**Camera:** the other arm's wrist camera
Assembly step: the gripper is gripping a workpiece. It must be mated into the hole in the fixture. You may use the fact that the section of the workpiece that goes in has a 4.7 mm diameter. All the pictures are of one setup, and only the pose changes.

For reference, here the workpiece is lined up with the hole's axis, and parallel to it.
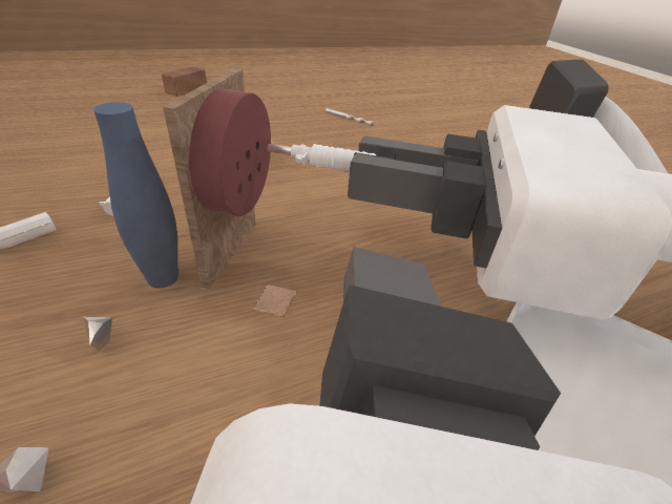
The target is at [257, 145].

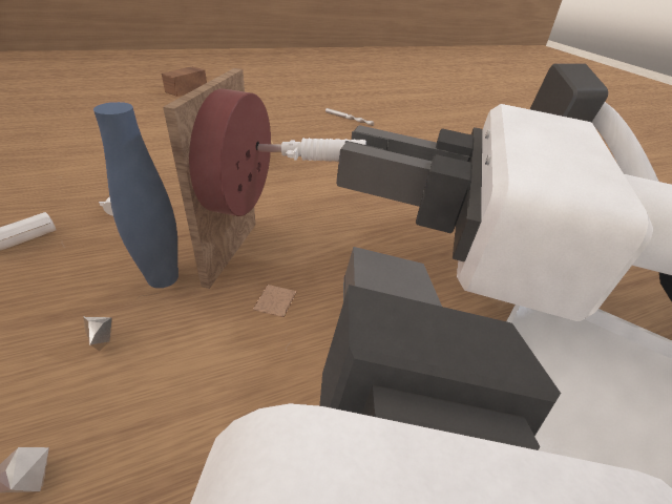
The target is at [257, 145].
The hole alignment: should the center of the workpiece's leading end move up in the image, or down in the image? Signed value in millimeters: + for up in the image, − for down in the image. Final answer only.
1.1

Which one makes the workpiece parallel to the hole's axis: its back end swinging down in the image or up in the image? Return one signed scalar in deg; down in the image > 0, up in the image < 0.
7

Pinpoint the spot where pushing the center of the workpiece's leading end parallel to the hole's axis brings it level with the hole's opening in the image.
[257, 147]

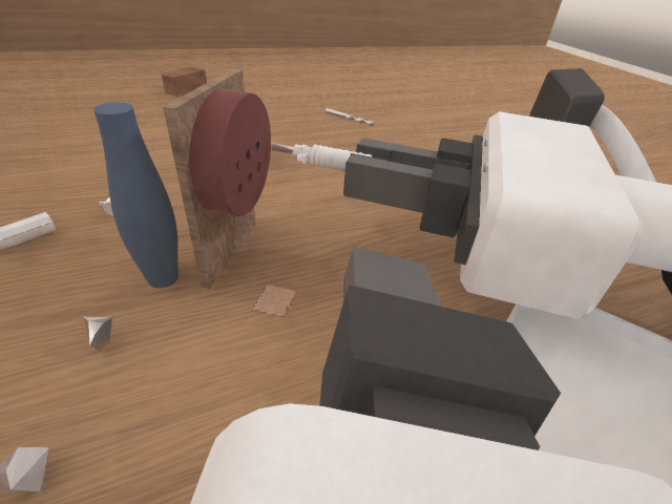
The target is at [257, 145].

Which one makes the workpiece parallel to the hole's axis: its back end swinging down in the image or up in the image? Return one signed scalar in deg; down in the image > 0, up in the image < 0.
-2

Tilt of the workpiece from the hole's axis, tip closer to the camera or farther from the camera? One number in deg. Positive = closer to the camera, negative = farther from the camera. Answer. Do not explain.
-3

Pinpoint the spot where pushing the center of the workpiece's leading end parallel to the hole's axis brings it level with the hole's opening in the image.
[268, 145]

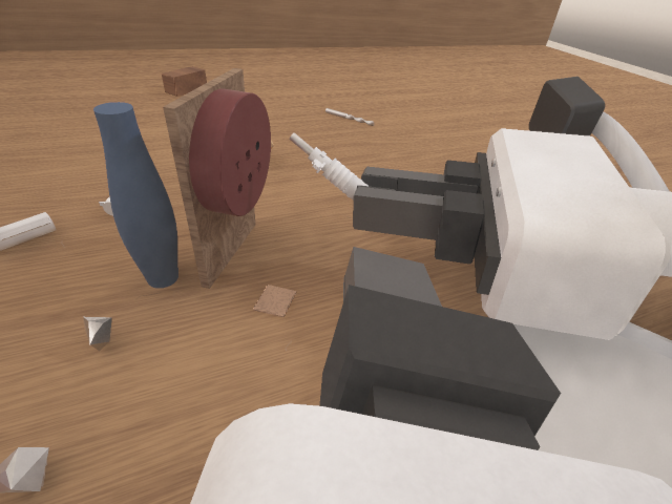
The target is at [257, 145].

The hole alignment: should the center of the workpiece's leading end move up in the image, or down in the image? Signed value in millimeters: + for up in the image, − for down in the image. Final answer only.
-8.5

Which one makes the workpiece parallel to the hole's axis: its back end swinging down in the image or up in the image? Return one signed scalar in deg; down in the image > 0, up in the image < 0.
-30

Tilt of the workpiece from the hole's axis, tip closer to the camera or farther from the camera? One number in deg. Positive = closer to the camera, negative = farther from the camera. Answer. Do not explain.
11

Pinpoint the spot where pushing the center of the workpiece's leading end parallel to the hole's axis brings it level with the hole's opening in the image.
[257, 130]

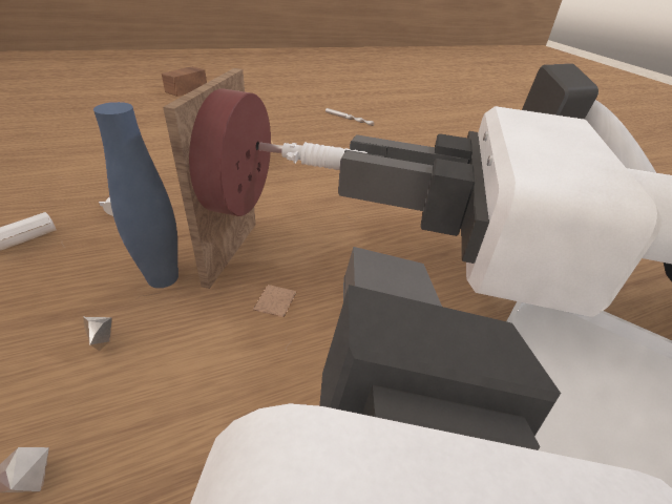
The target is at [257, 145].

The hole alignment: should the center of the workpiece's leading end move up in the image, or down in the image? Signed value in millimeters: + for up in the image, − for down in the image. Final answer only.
0.0

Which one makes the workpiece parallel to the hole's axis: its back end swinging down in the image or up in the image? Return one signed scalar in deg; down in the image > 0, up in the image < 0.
0

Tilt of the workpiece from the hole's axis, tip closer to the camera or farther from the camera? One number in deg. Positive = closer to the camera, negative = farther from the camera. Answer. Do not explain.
0

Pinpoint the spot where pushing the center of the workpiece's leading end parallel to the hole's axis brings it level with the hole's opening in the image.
[257, 145]

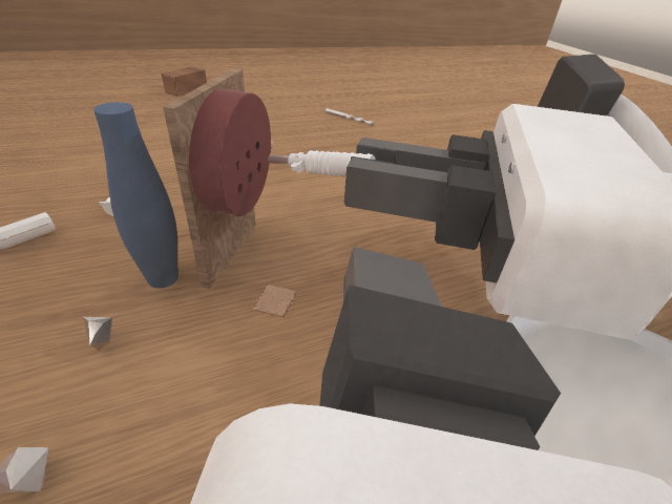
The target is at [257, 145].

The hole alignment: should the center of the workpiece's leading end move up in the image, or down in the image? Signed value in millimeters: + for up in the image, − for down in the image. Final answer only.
6.3

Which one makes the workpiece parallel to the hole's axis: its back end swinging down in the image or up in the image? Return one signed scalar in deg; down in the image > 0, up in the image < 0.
5

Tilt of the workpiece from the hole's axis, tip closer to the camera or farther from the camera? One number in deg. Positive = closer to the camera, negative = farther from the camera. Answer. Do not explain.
-15

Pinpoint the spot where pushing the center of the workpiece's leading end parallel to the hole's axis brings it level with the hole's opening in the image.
[254, 156]

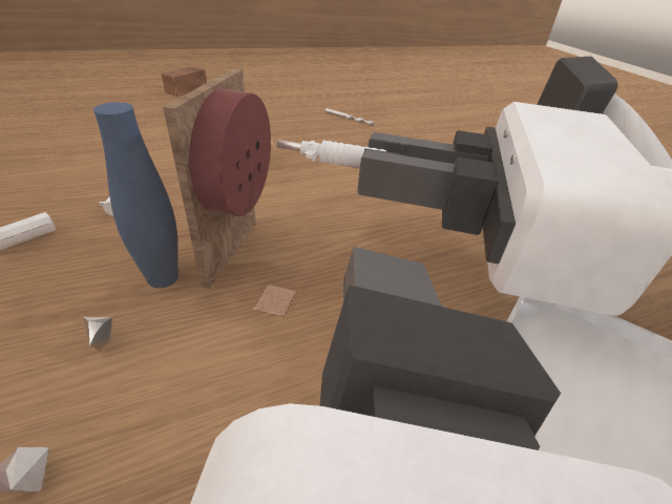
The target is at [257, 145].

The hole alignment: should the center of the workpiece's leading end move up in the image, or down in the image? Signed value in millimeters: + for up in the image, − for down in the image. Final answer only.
-2.9

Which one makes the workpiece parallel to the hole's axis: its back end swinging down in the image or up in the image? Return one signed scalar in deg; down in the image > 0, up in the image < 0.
0

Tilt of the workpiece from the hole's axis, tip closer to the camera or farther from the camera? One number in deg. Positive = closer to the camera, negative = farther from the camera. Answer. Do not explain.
0

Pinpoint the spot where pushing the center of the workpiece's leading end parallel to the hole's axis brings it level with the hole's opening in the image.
[258, 140]

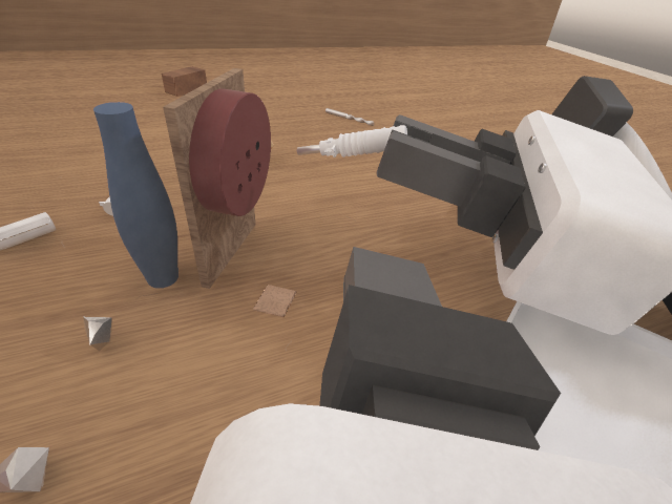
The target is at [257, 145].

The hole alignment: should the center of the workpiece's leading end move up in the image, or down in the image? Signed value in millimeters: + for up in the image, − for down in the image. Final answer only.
-0.7

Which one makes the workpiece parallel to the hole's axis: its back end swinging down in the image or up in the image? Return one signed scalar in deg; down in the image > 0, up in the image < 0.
15

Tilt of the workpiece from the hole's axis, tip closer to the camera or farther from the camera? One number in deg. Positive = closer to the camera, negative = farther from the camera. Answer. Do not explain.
-7

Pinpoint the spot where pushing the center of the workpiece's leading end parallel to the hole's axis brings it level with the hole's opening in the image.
[258, 144]
